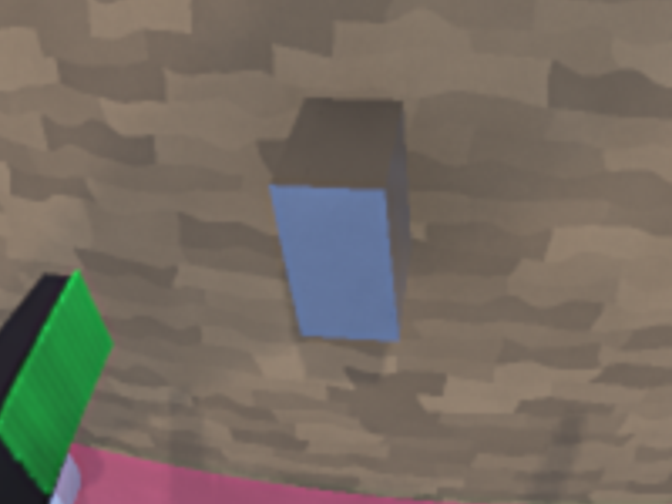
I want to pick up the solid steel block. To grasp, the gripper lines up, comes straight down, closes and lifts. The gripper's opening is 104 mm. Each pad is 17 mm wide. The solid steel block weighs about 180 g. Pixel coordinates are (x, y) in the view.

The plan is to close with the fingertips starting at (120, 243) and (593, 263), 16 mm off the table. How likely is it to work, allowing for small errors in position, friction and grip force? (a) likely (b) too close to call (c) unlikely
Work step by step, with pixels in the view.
Way in: clear.
The fingers overlap it by 13 mm from their tips.
Width at the pads: 20 mm
Once gripped, the pads press on it head-on.
Weight: about 180 g
Center of mass: (350, 220), 9 mm horizontally from the middle of where it's gripped
The pads can hold that.
Answer: a
